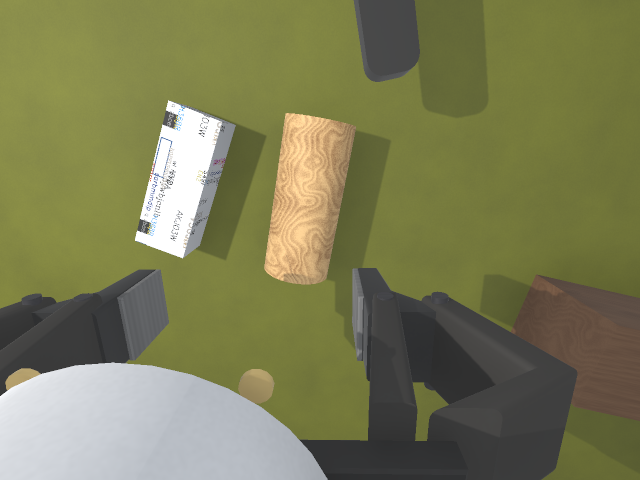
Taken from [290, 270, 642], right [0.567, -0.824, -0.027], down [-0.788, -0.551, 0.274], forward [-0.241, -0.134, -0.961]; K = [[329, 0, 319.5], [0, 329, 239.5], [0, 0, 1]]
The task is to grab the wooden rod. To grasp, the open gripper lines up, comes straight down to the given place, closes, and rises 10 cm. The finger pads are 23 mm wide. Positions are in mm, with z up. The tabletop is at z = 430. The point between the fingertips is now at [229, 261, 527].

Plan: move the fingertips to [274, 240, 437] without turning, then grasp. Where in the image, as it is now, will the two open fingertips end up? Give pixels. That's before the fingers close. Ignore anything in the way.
[296, 197] and [412, 195]

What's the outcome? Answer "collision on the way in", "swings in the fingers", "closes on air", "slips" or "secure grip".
collision on the way in
